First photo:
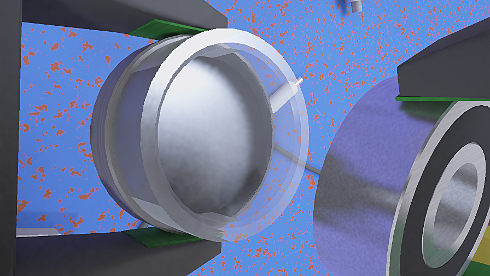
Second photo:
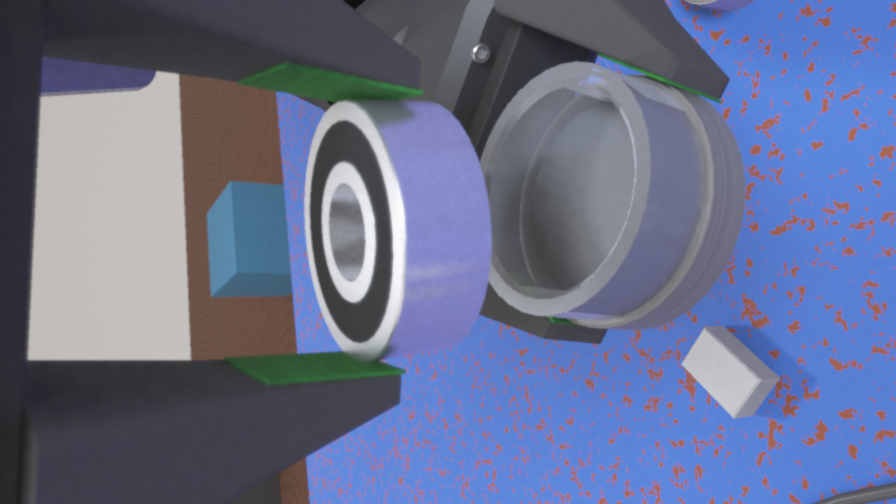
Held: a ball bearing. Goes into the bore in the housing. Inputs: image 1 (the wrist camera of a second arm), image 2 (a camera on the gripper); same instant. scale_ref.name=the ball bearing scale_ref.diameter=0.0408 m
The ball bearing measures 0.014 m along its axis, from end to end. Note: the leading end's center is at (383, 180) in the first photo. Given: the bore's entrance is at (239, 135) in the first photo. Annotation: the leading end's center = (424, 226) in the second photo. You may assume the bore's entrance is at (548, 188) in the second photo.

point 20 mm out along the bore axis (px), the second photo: (467, 170)
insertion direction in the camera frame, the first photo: [-0.64, -0.02, 0.77]
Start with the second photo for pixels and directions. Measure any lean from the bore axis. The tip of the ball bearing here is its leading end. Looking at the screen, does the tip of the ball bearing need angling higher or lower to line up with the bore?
Lower
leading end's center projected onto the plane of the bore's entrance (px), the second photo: (563, 249)
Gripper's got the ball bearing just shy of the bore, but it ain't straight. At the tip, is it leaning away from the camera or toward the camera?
Toward
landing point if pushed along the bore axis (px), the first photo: (270, 168)
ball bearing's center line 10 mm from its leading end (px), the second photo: (368, 231)
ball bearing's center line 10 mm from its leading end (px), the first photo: (434, 199)
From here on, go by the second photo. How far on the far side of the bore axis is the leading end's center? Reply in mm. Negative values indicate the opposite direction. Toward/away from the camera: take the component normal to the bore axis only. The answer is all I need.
-8
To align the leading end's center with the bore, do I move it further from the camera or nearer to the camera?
further
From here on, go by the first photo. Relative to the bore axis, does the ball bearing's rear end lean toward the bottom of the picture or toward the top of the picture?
down
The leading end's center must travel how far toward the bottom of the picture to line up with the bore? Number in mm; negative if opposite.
-8
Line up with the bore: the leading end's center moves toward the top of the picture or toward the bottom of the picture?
up
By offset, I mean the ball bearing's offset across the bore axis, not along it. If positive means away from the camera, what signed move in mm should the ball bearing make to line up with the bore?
-11 mm
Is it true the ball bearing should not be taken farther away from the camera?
Yes
